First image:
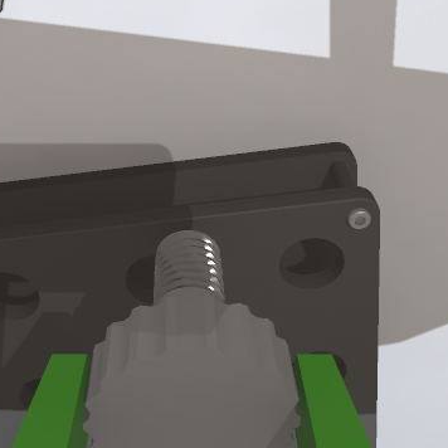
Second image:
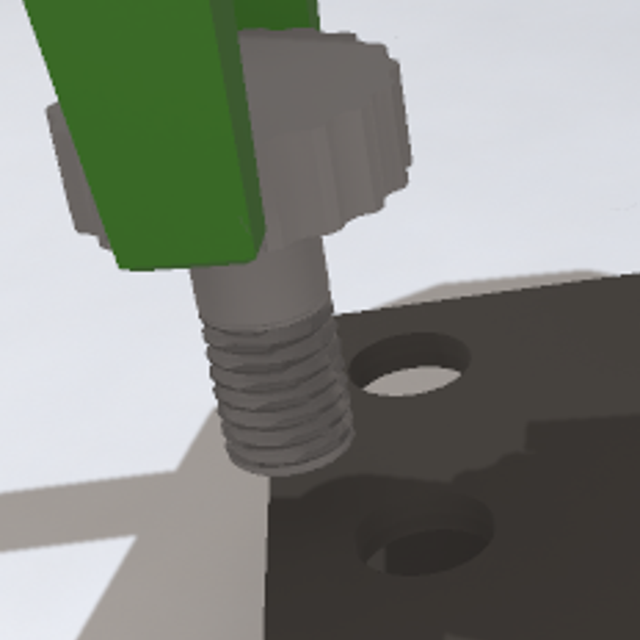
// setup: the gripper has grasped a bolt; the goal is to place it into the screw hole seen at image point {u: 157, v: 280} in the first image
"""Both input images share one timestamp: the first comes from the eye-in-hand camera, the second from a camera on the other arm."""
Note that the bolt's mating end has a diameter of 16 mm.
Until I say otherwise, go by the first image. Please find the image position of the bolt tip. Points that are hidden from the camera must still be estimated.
(187, 254)
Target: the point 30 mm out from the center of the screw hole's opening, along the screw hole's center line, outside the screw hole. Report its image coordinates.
(150, 372)
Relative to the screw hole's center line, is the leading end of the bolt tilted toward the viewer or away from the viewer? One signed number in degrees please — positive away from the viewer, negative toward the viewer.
0
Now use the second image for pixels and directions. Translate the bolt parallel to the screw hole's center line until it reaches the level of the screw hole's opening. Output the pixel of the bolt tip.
(303, 501)
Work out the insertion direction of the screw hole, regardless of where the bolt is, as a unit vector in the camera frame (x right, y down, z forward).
[0.09, 0.84, 0.53]
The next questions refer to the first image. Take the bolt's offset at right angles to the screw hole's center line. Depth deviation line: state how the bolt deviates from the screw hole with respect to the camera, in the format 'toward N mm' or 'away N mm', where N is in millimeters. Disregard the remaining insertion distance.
toward 16.3 mm
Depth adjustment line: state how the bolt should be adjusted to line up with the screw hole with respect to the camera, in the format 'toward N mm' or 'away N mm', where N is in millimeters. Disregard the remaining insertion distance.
away 16.3 mm
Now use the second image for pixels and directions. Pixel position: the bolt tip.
(291, 444)
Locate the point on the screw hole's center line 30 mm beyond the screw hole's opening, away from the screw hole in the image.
(387, 312)
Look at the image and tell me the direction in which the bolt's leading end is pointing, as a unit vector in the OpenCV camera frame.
[0.08, 0.86, 0.51]
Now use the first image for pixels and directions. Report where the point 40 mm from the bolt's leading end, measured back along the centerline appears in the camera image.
(191, 396)
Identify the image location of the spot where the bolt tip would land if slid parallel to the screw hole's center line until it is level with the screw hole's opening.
(187, 233)
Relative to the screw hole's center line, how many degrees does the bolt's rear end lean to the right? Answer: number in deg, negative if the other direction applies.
1
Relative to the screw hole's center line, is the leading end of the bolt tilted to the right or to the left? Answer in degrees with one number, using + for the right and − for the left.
-1
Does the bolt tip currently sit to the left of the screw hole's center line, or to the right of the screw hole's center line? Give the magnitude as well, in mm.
right, 7.5 mm
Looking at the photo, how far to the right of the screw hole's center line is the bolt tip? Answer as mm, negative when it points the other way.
7.5
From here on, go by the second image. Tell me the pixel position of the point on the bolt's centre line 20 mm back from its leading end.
(264, 297)
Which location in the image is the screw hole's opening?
(424, 532)
